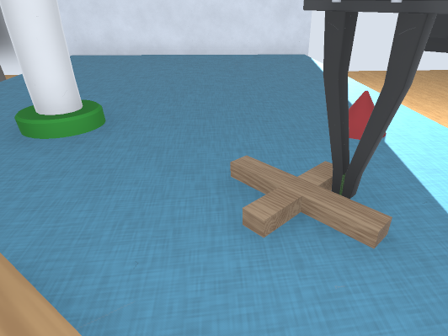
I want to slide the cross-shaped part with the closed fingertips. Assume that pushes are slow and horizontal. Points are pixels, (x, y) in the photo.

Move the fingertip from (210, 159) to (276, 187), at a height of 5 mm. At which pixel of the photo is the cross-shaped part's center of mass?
(299, 193)

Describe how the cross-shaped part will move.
It slides along with almost no turn.
